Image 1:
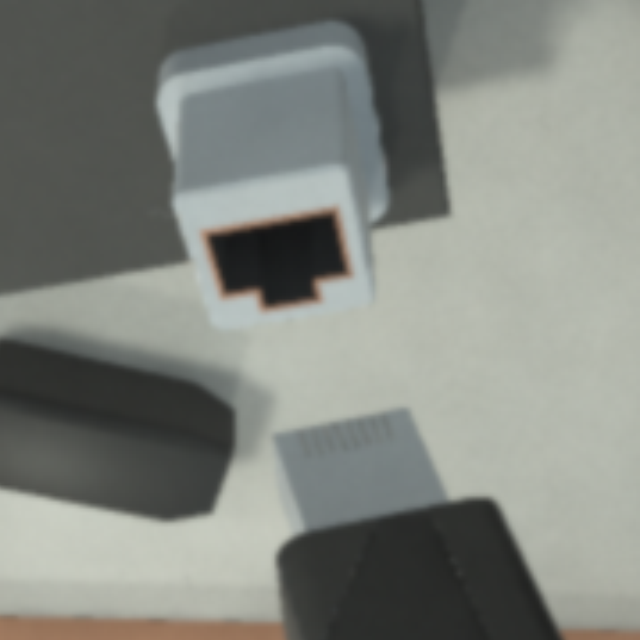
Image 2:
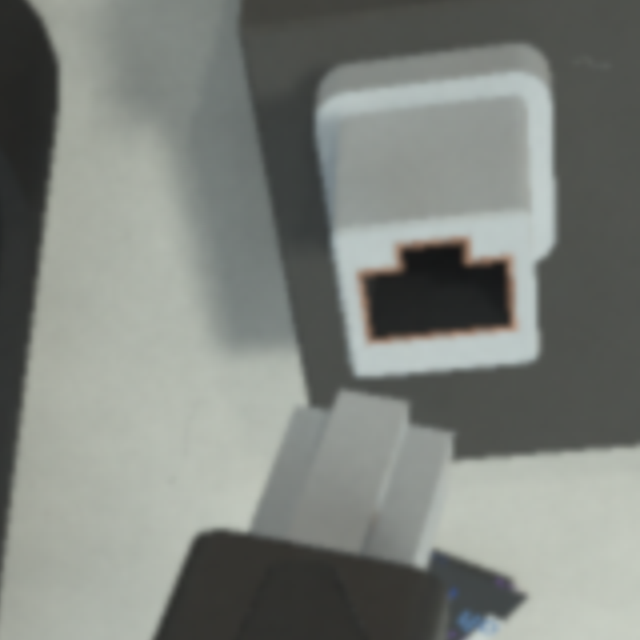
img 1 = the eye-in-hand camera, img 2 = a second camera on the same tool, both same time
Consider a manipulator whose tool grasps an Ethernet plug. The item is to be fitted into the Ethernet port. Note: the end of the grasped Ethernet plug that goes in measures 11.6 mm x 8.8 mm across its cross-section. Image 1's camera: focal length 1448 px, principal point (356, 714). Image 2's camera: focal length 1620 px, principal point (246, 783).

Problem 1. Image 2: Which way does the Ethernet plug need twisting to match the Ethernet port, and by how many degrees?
Counterclockwise, 8°
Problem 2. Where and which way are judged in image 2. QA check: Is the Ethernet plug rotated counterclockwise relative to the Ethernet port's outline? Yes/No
No
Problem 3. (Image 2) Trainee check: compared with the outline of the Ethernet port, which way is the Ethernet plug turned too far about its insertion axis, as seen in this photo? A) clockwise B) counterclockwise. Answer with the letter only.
A
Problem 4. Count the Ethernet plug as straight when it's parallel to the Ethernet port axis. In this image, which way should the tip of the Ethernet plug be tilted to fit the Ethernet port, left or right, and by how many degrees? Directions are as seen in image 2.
Left, 13 degrees
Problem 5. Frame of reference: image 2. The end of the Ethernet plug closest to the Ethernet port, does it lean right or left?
It leans right.
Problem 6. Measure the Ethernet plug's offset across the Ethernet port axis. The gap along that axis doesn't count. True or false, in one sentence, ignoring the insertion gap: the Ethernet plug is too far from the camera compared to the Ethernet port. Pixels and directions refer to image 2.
False, it is not too far from the camera.
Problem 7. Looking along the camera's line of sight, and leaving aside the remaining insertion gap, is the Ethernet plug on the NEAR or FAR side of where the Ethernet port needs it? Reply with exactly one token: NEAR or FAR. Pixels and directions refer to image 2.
NEAR
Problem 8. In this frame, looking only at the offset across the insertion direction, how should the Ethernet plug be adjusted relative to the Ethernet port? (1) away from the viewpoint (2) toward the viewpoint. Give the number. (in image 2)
1
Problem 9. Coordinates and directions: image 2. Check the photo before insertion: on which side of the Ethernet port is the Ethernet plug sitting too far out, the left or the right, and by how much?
The left, 5 mm
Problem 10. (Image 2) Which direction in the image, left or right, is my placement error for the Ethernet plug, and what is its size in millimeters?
Left, 5 mm
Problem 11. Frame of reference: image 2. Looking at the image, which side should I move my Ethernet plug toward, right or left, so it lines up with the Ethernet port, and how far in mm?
Right, 5 mm
